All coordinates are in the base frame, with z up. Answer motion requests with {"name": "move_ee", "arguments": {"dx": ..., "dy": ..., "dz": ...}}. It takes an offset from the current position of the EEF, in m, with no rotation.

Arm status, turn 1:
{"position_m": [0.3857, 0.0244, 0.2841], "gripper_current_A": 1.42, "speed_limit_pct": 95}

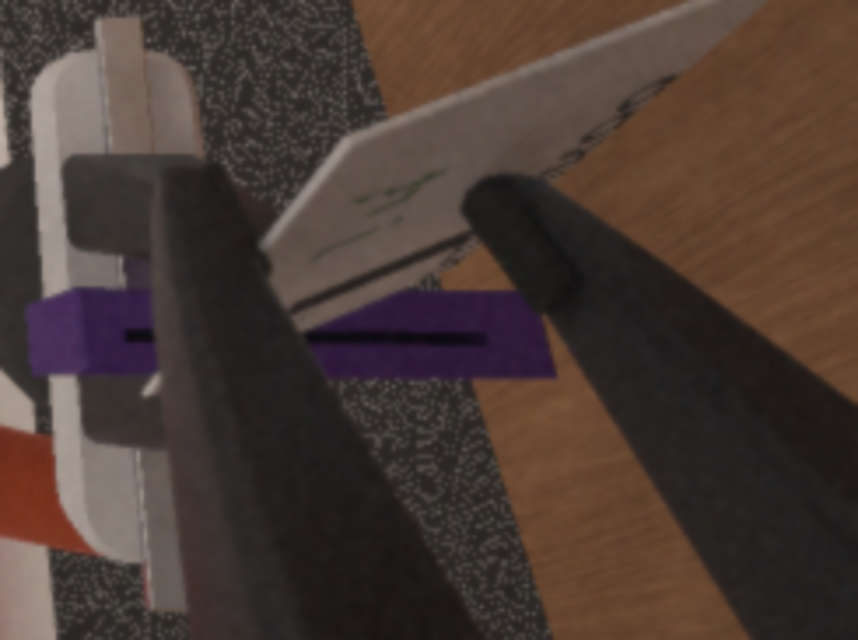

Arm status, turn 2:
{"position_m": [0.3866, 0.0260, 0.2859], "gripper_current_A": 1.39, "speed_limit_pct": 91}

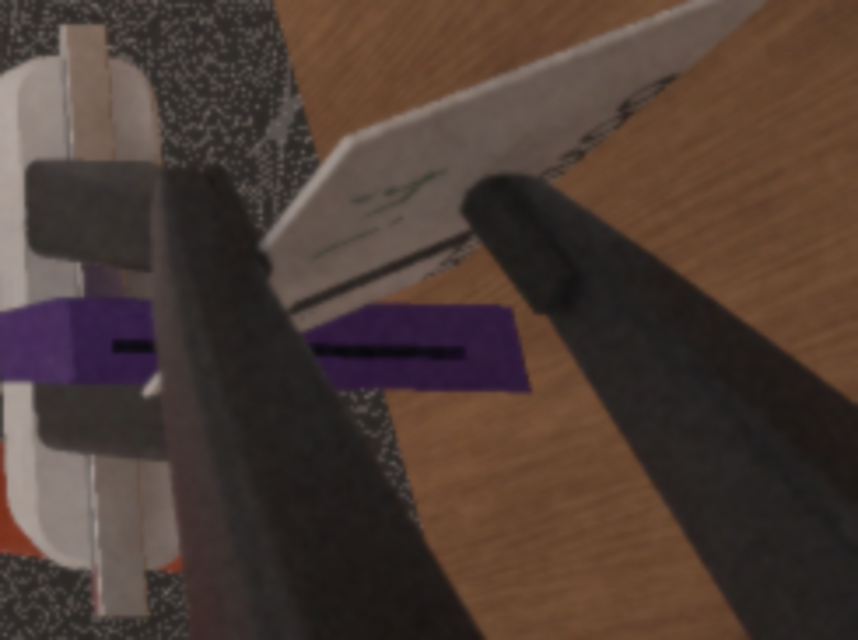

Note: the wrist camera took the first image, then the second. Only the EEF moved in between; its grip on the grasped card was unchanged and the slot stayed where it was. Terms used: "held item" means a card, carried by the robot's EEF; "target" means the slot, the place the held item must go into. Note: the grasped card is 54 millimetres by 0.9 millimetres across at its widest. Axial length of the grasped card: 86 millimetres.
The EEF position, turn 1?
[0.3857, 0.0244, 0.2841]
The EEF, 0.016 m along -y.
{"name": "move_ee", "arguments": {"dx": 0.0000, "dy": -0.0160, "dz": 0.0000}}
